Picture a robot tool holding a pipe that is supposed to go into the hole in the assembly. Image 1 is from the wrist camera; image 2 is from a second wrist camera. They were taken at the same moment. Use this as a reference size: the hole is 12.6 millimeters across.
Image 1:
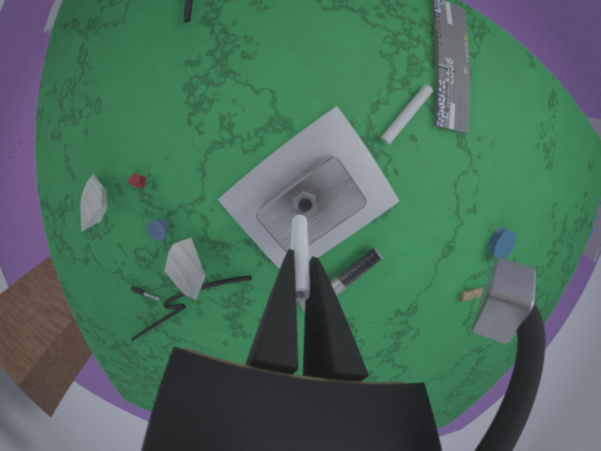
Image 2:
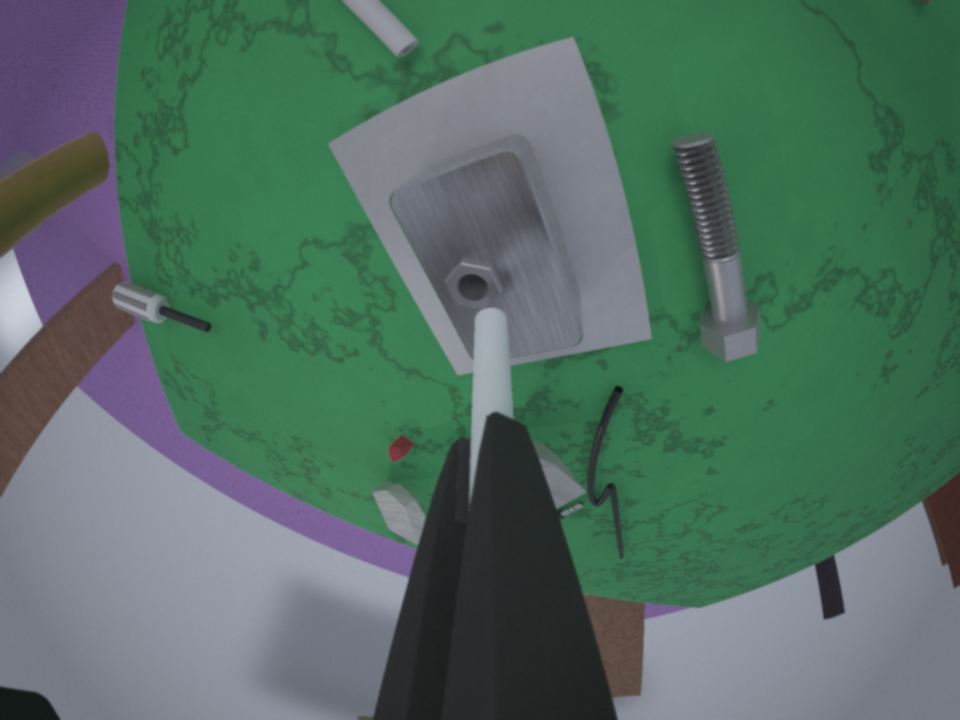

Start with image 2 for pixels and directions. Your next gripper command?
Swing the pipe's rear end 10 degrees left, pivoting on its tip. Shift the pipe 11 mm left and 5 mm closer to the camera. Then push it straight in.
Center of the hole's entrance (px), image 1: [305, 205]
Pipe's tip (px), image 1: [299, 221]
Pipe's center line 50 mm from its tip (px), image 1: [299, 258]
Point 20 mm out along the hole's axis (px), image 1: [305, 212]
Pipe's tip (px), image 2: [491, 320]
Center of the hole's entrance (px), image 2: [472, 287]
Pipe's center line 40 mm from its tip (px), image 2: [492, 402]
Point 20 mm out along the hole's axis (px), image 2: [462, 316]
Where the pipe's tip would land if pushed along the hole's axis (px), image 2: [495, 305]
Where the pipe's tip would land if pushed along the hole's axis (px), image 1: [299, 216]
